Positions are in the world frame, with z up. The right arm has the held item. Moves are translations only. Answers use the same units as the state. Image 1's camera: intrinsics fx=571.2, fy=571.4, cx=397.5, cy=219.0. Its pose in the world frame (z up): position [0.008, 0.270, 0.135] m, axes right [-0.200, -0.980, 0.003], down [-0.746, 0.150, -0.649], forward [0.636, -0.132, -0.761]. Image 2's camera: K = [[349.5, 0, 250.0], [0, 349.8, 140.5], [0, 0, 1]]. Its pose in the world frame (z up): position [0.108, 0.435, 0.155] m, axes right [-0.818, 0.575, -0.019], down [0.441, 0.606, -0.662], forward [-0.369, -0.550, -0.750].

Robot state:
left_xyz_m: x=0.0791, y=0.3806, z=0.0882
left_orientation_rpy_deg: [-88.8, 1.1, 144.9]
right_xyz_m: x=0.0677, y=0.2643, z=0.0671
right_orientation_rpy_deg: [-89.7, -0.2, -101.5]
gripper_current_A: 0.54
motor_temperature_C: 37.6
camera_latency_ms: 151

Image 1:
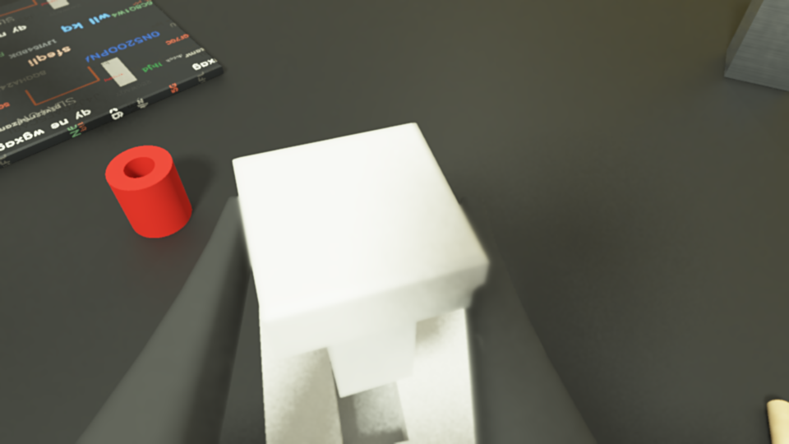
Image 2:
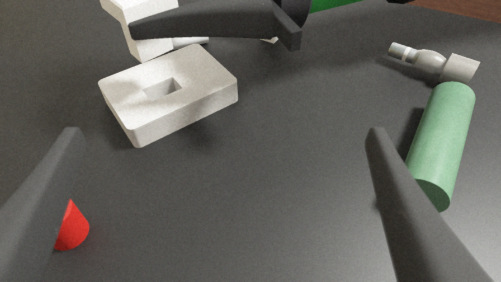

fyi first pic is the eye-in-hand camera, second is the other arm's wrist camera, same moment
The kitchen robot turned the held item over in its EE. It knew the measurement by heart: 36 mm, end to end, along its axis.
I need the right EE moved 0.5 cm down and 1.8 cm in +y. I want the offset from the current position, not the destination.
x=0.0000, y=0.0180, z=-0.0050

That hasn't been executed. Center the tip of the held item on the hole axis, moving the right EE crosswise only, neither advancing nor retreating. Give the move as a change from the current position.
x=-0.0001, y=-0.0001, z=0.0000
